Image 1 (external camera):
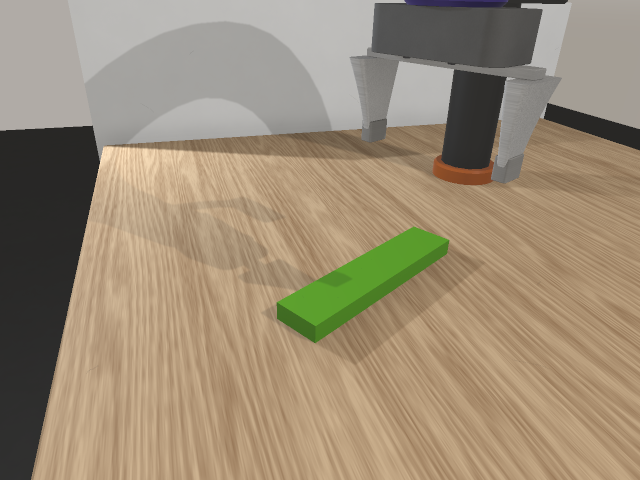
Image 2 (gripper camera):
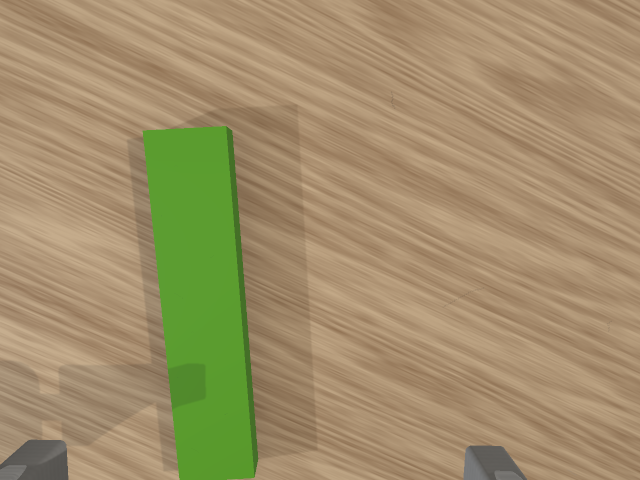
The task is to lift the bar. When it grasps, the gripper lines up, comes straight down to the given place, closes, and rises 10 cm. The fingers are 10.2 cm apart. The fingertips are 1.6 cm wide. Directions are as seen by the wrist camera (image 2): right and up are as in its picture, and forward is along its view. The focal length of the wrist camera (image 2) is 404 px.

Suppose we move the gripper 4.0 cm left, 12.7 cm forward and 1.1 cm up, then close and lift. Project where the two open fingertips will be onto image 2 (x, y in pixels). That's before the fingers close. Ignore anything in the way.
[137, 325] and [315, 328]

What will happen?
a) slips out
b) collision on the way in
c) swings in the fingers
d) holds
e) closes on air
d
